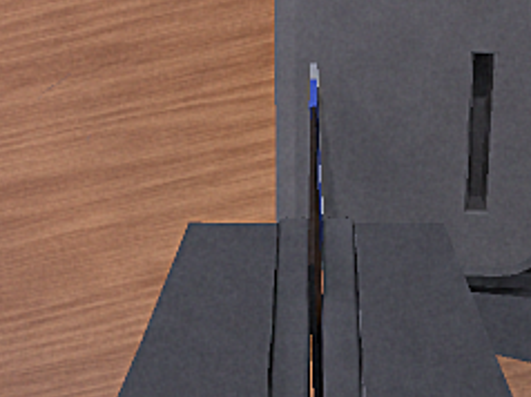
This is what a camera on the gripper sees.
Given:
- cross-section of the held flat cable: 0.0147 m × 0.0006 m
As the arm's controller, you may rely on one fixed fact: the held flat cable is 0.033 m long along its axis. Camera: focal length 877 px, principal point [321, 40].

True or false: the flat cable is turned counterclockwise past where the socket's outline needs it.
True
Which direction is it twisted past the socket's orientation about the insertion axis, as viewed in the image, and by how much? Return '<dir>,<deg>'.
counterclockwise,2
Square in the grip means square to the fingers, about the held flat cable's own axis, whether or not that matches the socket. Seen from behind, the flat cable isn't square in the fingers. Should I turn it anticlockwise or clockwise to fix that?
clockwise
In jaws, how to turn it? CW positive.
+2°
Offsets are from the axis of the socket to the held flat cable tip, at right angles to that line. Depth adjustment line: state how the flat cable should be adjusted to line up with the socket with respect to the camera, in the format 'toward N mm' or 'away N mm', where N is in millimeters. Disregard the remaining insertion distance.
away 2.9 mm
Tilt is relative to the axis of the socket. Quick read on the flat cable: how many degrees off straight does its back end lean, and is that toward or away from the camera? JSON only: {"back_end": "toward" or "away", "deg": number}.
{"back_end": "away", "deg": 6}
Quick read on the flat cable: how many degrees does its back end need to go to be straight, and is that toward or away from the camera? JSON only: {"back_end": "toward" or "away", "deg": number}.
{"back_end": "toward", "deg": 6}
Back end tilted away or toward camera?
away
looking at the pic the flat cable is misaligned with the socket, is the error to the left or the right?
to the left
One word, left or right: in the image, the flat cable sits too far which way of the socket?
left
